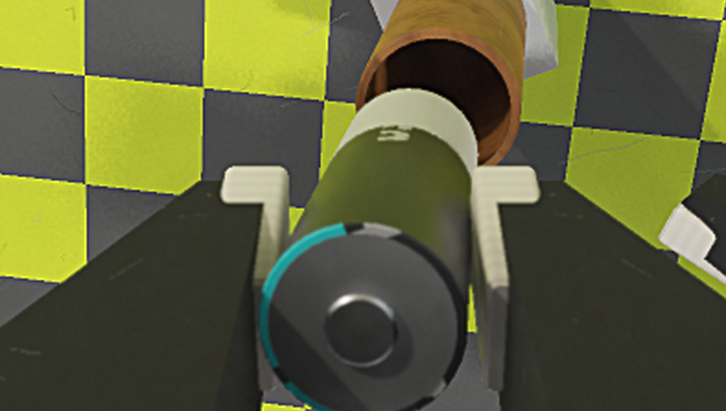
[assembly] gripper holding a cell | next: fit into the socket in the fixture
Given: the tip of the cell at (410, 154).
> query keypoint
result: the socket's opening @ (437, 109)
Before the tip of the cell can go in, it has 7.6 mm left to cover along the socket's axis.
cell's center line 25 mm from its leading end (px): (396, 202)
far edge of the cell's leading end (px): (392, 215)
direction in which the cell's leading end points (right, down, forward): [0.12, -0.17, 0.98]
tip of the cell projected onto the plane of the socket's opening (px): (415, 136)
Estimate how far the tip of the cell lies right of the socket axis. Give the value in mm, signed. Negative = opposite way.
-1.9
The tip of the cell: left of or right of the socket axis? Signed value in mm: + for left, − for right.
1.9
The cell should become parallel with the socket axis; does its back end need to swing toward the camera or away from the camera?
away
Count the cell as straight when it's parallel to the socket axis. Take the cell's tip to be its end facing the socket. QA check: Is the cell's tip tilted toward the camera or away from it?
The tip is tilted 6.9° away from the camera.
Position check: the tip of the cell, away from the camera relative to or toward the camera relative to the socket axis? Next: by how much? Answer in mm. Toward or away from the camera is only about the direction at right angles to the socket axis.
4.7 mm away
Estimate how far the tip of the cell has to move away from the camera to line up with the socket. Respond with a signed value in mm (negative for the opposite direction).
-4.7
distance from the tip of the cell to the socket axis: 5.1 mm
